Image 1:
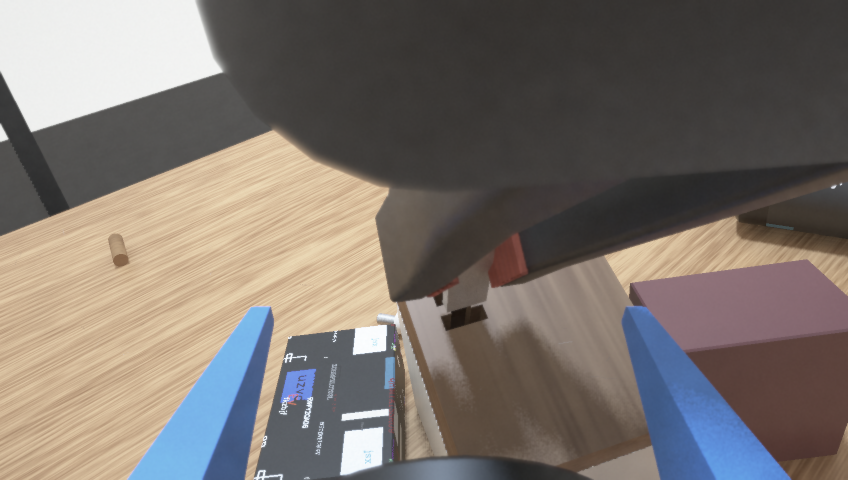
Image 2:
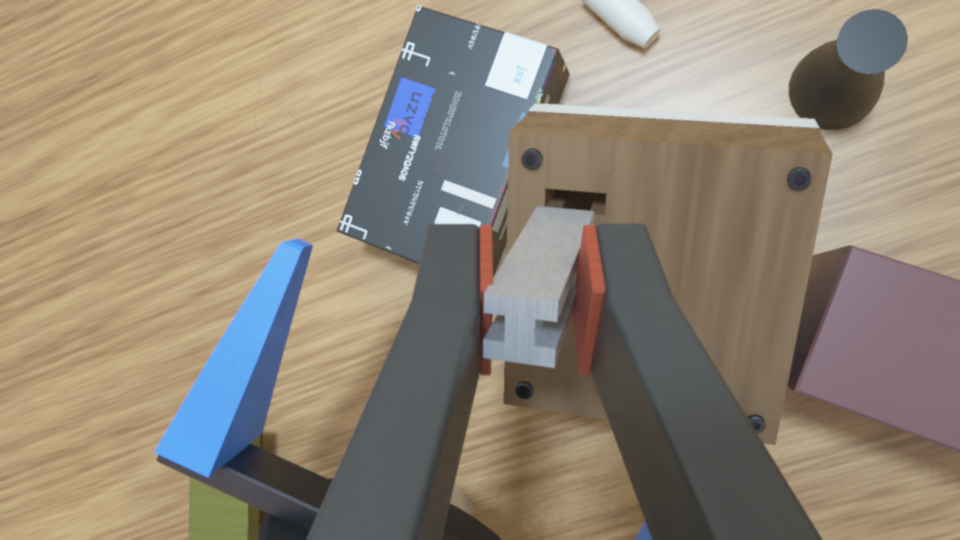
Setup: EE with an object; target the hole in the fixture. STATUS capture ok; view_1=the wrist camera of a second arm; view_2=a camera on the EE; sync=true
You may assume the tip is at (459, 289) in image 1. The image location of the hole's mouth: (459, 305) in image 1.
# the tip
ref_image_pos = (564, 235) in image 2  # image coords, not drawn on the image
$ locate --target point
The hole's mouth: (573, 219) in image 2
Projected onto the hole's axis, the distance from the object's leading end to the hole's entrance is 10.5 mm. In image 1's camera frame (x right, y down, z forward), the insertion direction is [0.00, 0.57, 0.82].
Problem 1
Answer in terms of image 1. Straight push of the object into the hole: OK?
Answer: Yes. It's lined up and straight, so slide it straight in.
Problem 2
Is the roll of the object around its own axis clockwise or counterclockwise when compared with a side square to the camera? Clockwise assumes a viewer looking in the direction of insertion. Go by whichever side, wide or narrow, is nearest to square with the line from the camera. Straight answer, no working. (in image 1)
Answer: counterclockwise
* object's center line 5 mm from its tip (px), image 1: (460, 280)
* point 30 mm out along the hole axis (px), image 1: (465, 252)
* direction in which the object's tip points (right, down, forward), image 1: [0.00, 0.57, 0.82]
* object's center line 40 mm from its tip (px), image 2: (525, 317)
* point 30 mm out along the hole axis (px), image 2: (551, 271)
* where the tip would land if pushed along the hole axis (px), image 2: (571, 219)
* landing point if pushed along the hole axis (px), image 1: (457, 306)
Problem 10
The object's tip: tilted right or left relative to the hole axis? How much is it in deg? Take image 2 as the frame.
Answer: right, 0.3°
